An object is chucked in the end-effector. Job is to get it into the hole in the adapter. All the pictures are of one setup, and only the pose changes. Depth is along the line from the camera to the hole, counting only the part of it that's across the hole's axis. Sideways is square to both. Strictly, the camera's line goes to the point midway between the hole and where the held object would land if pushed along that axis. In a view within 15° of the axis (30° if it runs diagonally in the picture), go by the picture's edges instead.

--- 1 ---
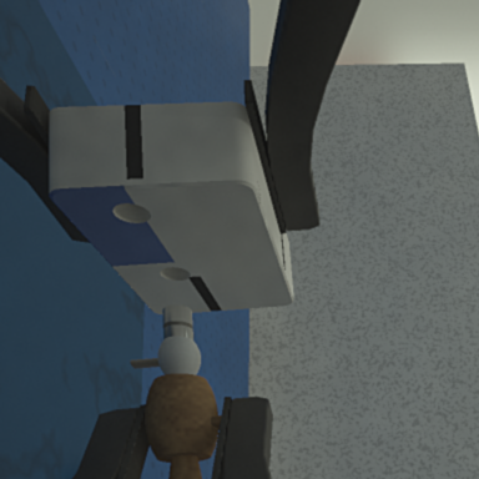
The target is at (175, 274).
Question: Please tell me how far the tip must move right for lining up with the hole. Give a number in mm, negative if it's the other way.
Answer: 0.0
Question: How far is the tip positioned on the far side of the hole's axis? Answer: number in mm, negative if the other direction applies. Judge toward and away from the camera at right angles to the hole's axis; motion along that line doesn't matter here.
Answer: 0.0
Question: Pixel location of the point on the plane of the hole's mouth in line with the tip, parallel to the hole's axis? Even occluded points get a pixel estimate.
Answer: (175, 274)

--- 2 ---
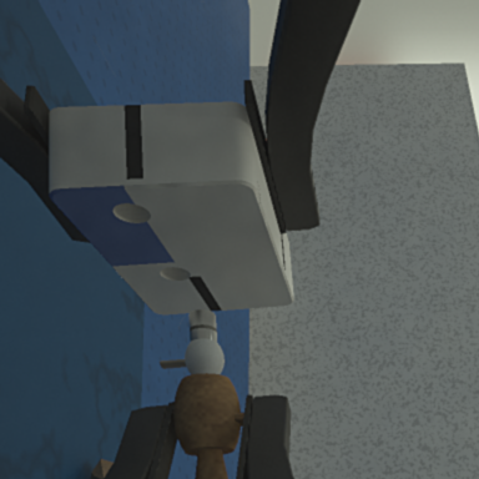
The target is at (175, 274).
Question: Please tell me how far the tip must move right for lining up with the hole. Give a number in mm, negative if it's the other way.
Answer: -5.0
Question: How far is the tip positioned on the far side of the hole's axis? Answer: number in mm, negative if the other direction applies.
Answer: 7.9
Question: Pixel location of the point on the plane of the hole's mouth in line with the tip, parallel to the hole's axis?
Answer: (200, 292)

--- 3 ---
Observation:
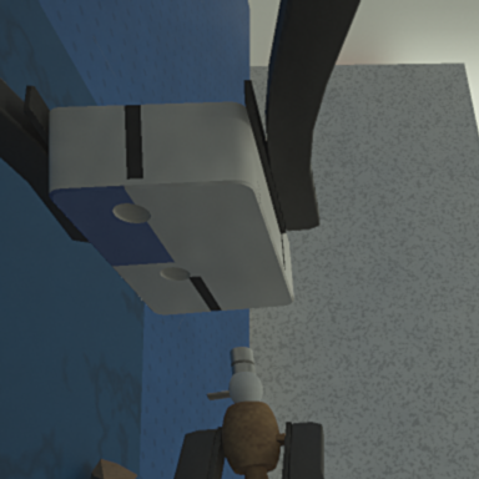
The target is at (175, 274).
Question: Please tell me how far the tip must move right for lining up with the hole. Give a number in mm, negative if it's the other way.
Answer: -13.5
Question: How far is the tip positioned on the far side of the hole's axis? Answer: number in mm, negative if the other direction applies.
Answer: 25.5
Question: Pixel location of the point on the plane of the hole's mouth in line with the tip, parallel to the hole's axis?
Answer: (239, 323)

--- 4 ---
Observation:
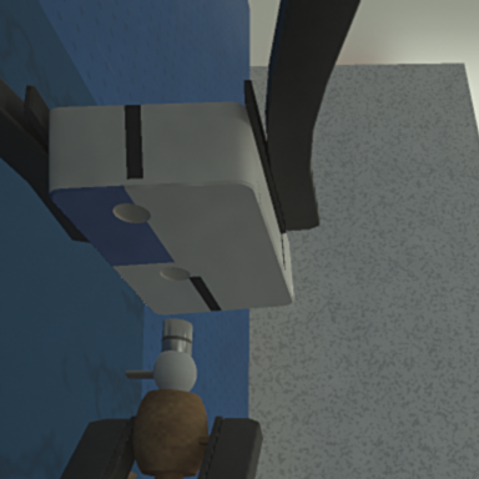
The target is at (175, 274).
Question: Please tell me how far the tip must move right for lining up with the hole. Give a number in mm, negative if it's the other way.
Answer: 0.0
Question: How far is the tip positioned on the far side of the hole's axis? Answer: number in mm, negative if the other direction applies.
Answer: 0.0
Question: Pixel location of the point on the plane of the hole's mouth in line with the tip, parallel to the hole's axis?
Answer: (175, 274)

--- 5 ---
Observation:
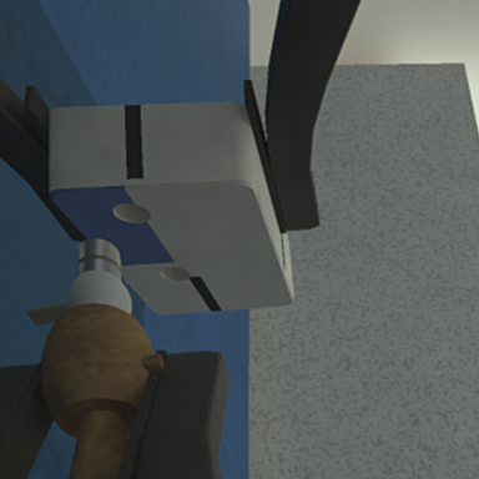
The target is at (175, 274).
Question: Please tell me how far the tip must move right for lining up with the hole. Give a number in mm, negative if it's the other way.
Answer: 12.3
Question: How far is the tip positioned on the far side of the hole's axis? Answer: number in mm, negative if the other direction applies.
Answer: -31.0
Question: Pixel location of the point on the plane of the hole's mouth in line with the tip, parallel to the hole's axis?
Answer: (97, 174)

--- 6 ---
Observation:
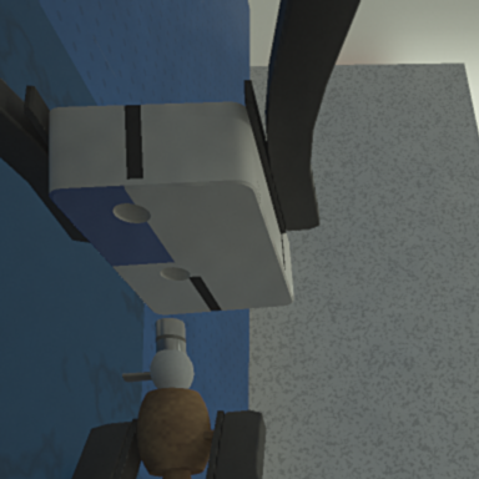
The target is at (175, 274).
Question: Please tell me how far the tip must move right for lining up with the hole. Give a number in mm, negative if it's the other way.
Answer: 1.5
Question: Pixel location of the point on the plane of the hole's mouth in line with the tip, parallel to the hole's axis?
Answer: (167, 274)

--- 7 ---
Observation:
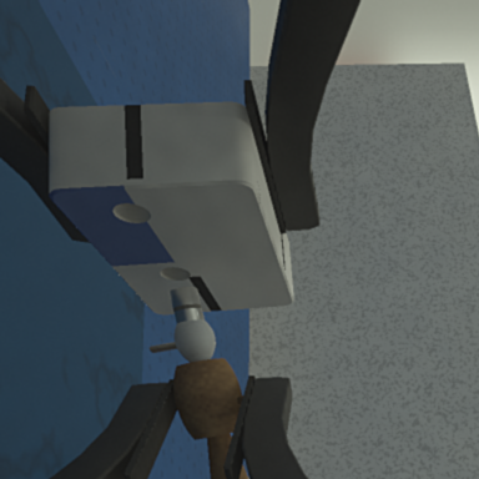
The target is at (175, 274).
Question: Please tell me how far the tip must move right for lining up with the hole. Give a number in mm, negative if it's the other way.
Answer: -1.3
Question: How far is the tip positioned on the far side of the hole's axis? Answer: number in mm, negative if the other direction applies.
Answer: 0.6
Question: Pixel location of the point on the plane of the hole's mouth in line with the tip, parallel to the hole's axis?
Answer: (182, 276)

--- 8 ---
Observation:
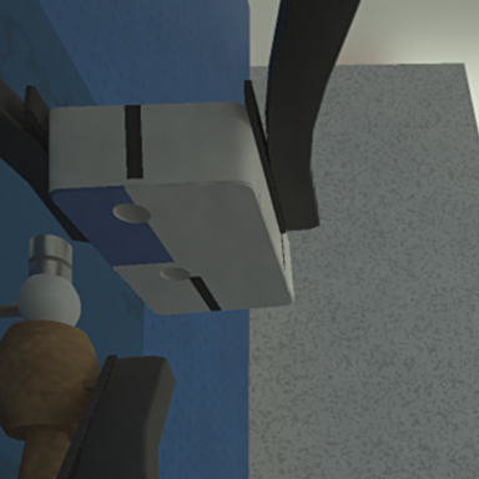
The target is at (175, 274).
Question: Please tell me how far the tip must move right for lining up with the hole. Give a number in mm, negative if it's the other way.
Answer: 20.2
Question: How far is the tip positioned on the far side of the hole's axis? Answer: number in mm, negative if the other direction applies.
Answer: -23.7
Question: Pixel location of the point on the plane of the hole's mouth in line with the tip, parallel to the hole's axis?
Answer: (50, 192)
